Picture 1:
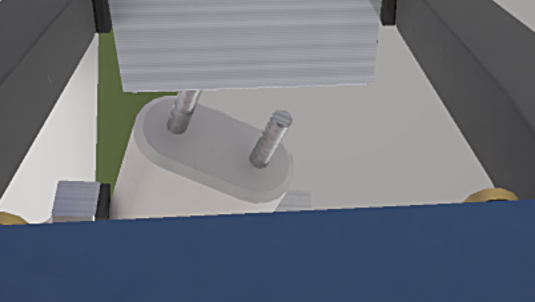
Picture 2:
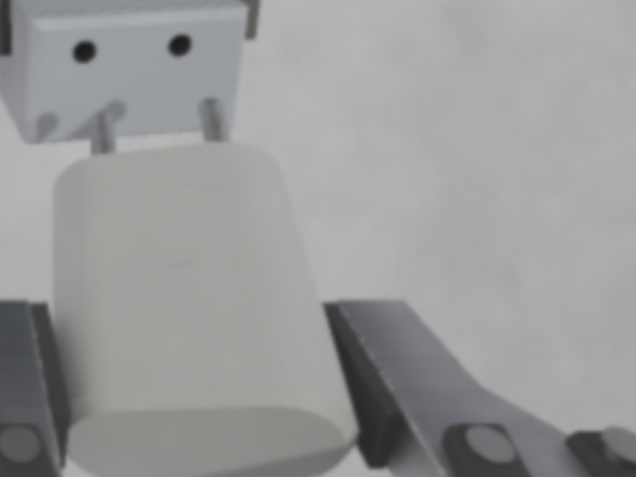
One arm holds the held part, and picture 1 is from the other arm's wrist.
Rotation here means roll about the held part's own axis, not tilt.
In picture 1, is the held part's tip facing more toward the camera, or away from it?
Toward
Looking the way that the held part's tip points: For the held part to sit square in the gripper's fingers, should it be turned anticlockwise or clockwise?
Clockwise
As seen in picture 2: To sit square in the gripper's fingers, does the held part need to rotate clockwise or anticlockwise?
Clockwise
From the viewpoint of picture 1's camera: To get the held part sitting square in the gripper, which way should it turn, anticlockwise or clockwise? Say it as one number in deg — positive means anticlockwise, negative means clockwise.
17
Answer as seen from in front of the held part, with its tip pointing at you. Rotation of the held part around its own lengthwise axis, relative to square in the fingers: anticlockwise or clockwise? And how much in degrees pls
Clockwise, 17°
